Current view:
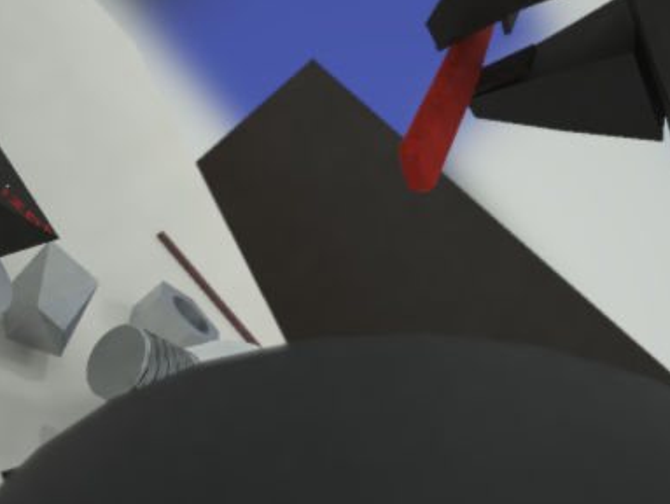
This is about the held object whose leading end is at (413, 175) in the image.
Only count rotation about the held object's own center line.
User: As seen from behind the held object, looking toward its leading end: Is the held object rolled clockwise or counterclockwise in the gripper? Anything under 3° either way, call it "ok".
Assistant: Counterclockwise
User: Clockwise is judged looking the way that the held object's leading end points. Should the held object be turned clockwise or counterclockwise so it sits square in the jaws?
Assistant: Clockwise
